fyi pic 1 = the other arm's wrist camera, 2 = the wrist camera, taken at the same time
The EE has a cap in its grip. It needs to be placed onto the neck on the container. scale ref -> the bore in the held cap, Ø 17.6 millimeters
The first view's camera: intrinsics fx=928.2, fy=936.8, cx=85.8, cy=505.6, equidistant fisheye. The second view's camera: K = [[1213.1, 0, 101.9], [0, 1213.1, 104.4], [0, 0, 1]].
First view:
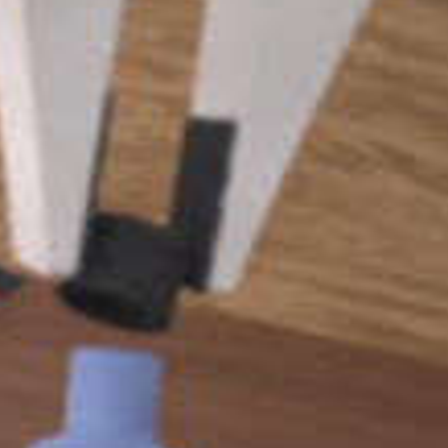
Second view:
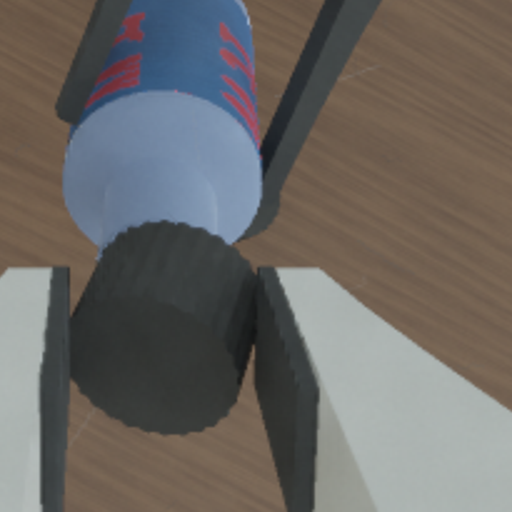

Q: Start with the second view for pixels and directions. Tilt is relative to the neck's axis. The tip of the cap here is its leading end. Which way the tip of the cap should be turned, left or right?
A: It should be turned to the left.
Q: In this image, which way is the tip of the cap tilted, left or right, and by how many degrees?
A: Right, 14 degrees
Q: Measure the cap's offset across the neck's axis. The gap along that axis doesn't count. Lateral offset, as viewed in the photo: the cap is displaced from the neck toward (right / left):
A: Right
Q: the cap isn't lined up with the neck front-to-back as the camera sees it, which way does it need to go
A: back, away from the camera
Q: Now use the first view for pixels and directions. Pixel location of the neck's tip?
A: (116, 354)
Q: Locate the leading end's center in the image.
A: (111, 310)
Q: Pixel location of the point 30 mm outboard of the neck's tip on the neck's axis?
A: (131, 196)
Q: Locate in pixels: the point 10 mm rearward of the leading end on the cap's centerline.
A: (127, 260)
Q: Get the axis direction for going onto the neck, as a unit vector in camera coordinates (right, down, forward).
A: [-0.10, 0.99, 0.04]
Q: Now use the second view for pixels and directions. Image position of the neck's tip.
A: (156, 269)
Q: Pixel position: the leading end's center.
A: (179, 289)
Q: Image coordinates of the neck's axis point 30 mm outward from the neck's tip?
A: (147, 438)
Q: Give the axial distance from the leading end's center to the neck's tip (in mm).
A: 7
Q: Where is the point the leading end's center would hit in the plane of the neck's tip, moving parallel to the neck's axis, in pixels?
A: (180, 254)
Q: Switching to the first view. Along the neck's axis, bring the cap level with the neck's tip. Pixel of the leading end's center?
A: (108, 351)
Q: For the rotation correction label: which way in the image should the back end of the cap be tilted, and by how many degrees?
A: Left, 11°
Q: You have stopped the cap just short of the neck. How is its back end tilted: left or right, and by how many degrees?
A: Right, 11°
